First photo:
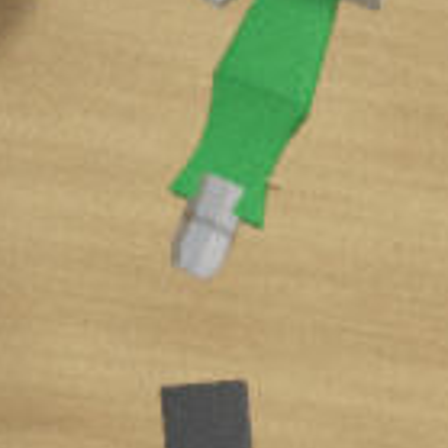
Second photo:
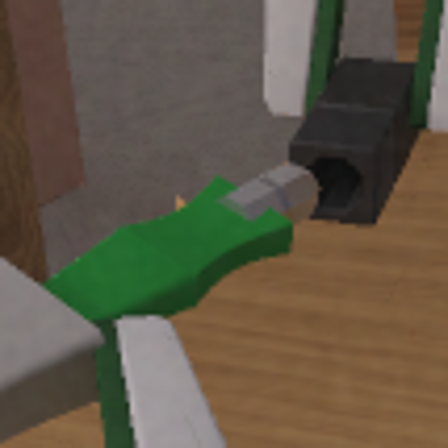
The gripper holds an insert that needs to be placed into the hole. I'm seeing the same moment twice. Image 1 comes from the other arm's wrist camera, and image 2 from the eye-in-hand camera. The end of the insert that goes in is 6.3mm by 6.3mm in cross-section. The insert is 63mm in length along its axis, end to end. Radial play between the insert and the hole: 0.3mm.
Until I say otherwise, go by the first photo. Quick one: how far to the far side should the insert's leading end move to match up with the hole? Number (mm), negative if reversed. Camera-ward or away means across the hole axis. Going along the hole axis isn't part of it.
+7

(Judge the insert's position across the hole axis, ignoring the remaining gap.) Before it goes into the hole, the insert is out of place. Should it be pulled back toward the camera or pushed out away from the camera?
Pushed out

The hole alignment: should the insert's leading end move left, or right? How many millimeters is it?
Right, 1 mm

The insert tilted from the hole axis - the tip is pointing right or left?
Left

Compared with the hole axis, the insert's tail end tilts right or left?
Right

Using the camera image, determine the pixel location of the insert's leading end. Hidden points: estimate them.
(190,273)

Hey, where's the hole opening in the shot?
(204,383)

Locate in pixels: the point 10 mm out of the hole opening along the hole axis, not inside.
(197,301)

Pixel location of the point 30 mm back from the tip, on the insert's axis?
(288,26)

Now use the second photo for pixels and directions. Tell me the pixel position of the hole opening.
(332,185)

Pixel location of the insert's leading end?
(304,185)

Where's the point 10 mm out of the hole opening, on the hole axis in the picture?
(308,228)

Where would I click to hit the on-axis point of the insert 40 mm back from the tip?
(19,342)

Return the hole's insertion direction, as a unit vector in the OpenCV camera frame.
[0.38, -0.60, 0.70]

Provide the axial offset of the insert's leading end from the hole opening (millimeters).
13 mm

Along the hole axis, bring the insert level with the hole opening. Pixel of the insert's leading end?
(334,132)

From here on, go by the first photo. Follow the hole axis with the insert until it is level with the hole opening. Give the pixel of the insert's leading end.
(199,382)

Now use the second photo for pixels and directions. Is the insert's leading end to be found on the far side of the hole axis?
No

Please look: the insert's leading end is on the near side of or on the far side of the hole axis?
Near side
